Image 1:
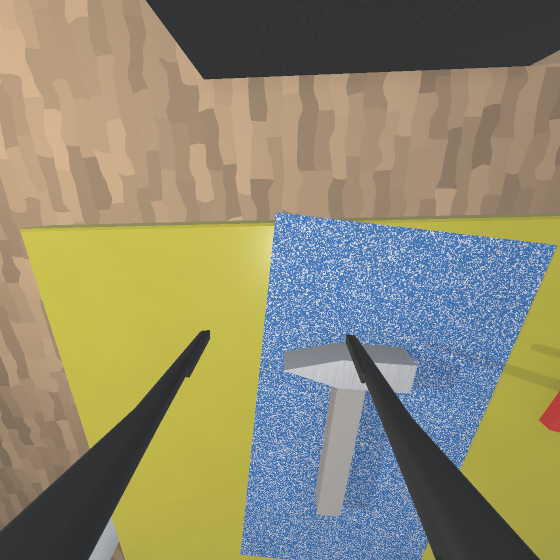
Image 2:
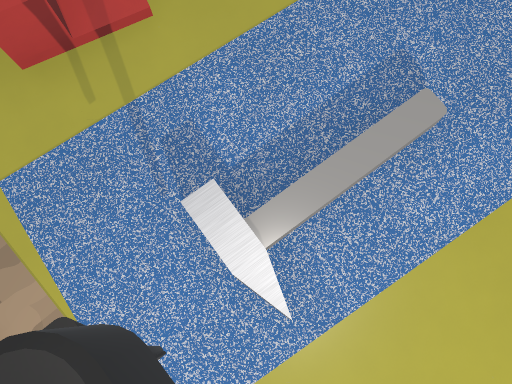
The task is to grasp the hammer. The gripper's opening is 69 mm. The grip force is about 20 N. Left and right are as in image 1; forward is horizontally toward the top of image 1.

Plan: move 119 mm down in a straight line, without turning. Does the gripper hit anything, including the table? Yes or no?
Yes
